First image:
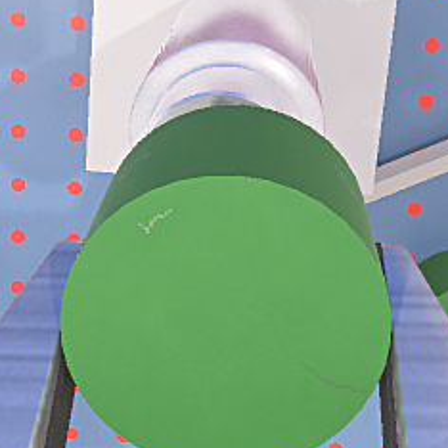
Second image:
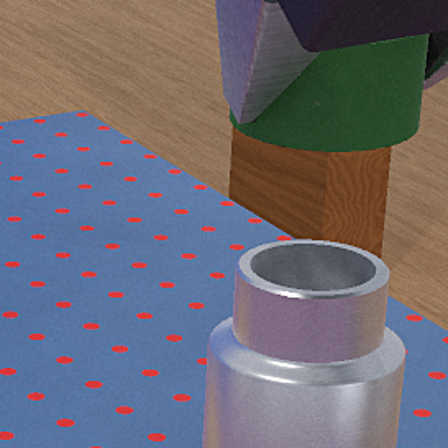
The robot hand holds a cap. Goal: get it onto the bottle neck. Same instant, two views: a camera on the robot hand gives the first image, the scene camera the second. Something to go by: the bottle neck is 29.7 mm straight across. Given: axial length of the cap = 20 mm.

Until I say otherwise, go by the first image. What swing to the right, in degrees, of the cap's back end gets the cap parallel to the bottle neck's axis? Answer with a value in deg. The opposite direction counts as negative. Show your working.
Leading end at (235, 228)
20 mm back along its center line: (226, 327)
If it were straight, that would be at (225, 327)
The difference has a component of 1.2 px to the right
At about 9.21 px/mm, that's 1.2 / 9.21 = 0.1 mm
Its back end leans asin(0.1 / 20) = 0° that way
=> 0
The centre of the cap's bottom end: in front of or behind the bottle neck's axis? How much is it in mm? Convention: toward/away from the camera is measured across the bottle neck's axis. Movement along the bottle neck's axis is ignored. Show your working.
The first image: leading end at (235, 228), bottle neck at (220, 173)
The second image: leading end at (323, 121), bottle neck at (312, 266)
Let g be the gap along the axis, d the offset away from the first image's camera, and s the offset to the right in the first image
s ≈ 3.3 mm
In the first image it looks 6.9 mm out along the axis: 0.45 g + 0.89 d - 0.03 s = 6.9
In the second image it looks 27.6 mm out along the axis: 0.93 g - 0.32 d + 0.19 s = 27.6
Solving: g = 27.0 mm, d = -5.8 mm
=> In front, 5.8 mm
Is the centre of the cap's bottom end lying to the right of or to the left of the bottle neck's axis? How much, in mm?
Right, 3.3 mm
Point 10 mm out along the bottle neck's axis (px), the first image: (216, 201)
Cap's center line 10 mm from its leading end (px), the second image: (327, 71)
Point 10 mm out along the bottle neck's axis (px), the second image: (316, 218)
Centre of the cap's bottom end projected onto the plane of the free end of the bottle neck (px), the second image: (313, 253)
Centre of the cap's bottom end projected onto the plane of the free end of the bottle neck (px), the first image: (243, 144)
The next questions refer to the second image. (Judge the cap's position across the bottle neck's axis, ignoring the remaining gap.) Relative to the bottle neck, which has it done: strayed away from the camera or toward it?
away
